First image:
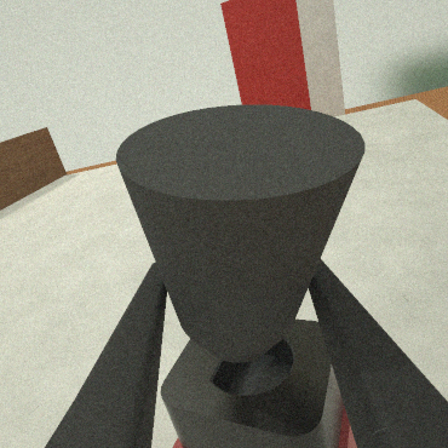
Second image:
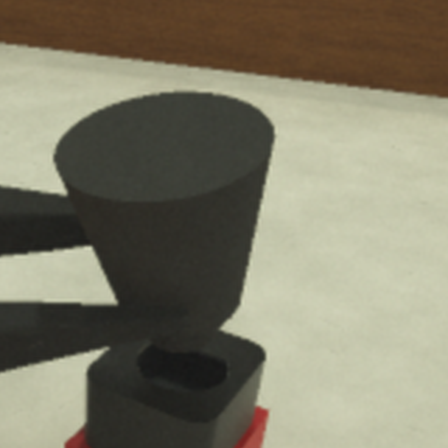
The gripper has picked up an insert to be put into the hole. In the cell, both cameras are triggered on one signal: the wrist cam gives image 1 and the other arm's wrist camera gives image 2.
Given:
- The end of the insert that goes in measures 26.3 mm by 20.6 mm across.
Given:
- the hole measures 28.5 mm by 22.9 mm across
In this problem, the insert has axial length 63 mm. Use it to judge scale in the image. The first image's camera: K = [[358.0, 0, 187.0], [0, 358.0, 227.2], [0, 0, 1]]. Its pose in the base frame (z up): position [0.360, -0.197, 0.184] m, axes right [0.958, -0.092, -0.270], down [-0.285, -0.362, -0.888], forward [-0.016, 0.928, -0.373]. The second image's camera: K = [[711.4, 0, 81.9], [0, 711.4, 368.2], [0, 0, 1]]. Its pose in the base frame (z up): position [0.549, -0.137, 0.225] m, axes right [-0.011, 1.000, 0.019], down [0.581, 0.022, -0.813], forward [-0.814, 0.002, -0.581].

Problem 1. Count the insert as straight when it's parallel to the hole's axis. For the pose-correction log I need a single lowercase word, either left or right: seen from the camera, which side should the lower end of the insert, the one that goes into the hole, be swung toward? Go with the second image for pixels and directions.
left
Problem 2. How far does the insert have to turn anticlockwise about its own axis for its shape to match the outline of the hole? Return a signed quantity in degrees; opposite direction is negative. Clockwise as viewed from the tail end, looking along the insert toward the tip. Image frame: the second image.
1
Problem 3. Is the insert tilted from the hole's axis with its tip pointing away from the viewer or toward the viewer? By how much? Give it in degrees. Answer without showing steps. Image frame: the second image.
away, 12 degrees
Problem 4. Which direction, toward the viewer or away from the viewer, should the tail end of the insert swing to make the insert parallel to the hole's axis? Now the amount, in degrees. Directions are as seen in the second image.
away, 12 degrees
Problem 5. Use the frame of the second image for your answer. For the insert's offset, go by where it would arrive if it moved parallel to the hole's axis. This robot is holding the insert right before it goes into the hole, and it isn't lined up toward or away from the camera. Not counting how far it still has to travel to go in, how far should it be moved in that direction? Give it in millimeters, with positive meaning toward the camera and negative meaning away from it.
+1.6 mm
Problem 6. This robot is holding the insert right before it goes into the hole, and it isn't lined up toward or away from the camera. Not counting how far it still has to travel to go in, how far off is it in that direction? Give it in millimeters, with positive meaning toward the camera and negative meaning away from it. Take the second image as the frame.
-1.6 mm
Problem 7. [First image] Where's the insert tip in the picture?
(235, 332)
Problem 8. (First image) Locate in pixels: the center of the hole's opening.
(248, 357)
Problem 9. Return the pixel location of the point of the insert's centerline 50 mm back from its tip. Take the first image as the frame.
(236, 190)
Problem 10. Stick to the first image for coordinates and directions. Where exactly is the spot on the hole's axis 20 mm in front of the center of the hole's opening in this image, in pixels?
(234, 308)
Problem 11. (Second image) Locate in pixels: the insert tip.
(182, 327)
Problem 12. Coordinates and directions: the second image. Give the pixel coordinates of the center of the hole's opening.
(182, 362)
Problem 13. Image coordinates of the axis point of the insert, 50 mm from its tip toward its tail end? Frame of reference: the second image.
(165, 186)
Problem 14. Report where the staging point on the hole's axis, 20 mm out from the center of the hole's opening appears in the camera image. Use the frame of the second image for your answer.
(189, 307)
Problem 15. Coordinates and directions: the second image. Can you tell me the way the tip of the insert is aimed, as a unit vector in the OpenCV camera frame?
[0.19, 0.68, 0.70]
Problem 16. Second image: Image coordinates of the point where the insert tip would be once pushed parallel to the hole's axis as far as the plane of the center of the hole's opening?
(178, 359)
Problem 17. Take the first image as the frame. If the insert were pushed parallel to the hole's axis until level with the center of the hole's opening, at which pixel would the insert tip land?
(243, 361)
